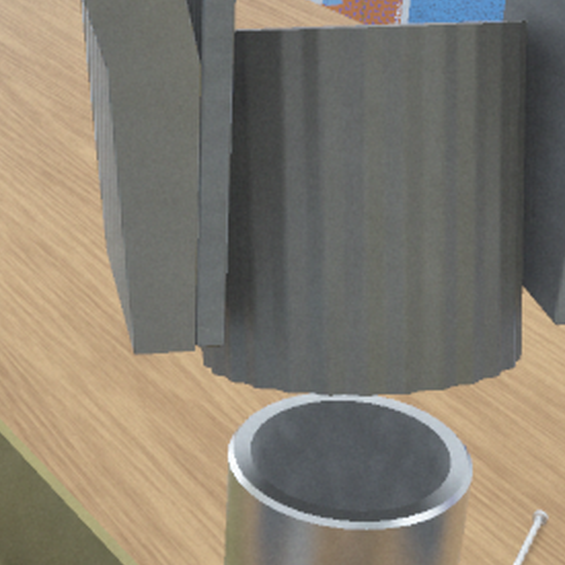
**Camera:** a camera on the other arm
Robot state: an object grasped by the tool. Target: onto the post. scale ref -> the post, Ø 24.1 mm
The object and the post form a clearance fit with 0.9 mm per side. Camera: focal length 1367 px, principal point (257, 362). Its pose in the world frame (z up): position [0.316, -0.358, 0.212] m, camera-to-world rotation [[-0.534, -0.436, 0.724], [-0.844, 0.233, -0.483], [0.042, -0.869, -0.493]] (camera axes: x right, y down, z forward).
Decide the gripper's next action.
Tilt the object's top 6° right and 15° to the near side, pivoting on its lower end. Then guide it straight on.
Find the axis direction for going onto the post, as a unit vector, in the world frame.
[0.00, 0.00, -1.00]
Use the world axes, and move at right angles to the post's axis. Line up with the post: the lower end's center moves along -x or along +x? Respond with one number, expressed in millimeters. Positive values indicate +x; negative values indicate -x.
0.3
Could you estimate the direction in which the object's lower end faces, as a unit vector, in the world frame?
[-0.26, 0.08, -0.96]
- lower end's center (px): (360, 353)
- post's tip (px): (350, 452)
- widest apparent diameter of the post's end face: 235 px
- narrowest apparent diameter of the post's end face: 128 px
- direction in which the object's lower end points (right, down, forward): [0.03, 0.97, 0.24]
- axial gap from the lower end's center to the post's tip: 11.3 mm
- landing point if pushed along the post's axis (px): (351, 453)
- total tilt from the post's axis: 16°
